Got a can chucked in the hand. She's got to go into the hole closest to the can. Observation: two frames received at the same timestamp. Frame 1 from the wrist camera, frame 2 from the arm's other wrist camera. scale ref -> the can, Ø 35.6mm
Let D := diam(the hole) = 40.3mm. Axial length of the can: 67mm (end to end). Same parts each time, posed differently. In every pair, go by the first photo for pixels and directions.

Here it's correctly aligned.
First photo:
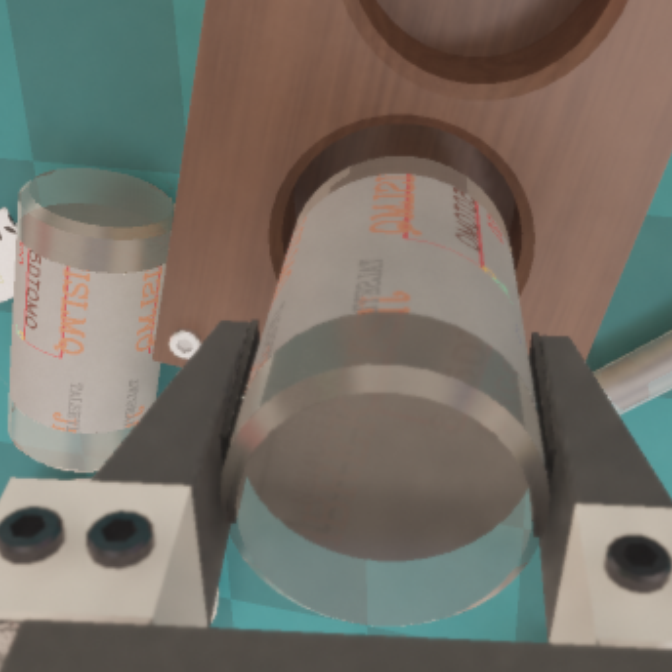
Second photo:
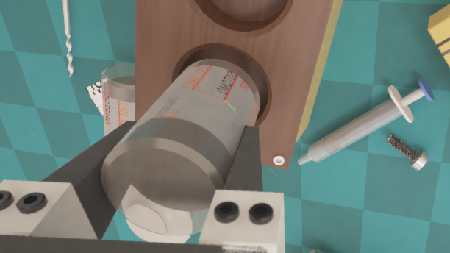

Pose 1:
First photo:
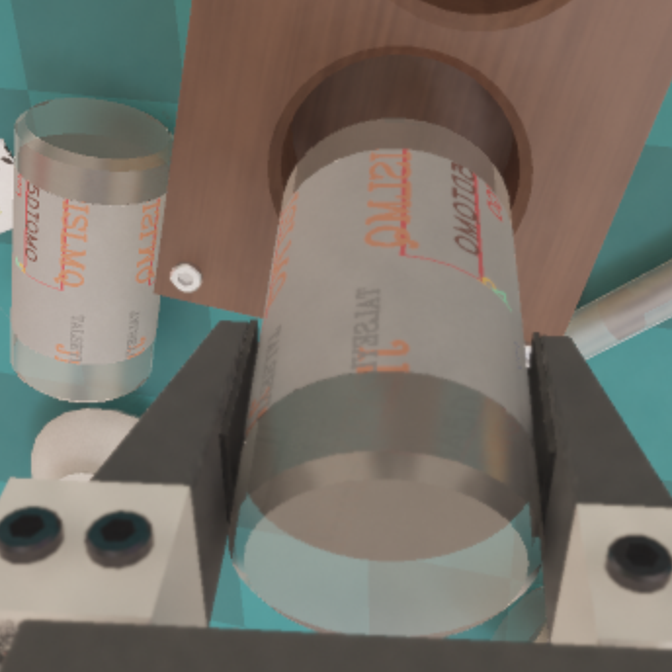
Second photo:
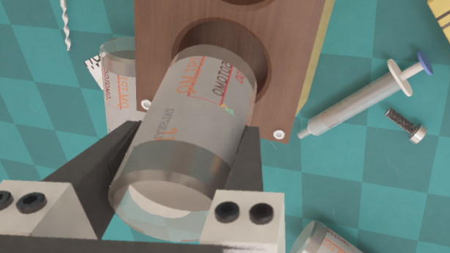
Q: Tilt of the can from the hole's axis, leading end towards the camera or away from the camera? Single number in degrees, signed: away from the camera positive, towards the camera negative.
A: -10

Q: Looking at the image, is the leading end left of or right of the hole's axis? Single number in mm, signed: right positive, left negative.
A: 0
